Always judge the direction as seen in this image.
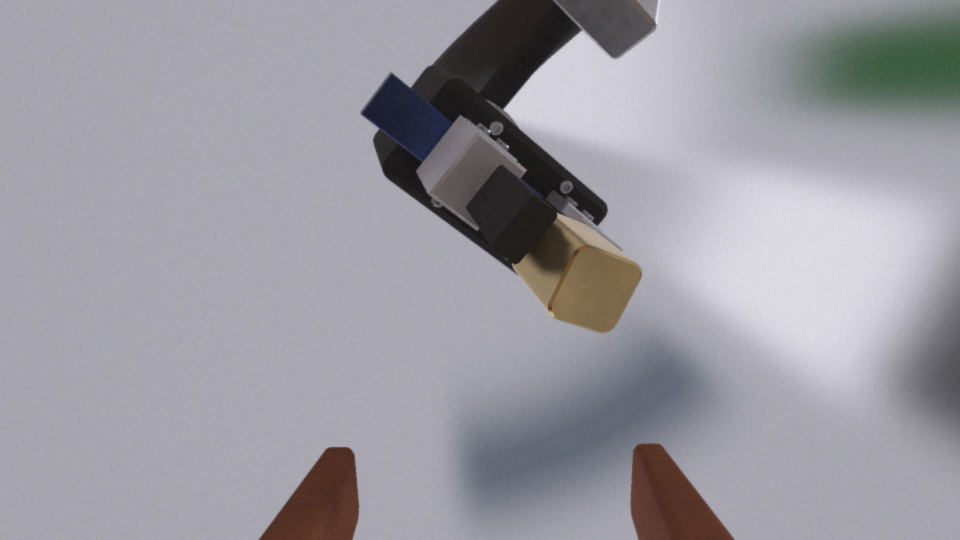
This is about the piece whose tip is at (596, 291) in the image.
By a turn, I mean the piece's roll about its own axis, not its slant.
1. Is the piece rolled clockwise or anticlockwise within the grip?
Anticlockwise
